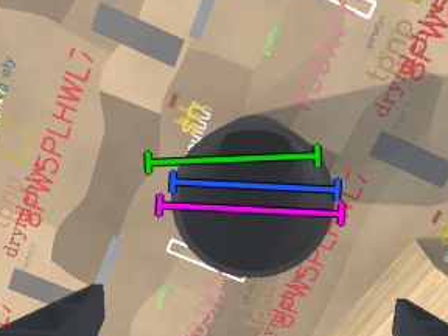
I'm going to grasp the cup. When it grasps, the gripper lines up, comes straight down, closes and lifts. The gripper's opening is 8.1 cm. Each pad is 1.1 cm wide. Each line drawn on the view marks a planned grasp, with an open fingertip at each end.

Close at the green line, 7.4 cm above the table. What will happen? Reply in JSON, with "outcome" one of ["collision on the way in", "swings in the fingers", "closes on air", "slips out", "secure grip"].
{"outcome": "collision on the way in"}
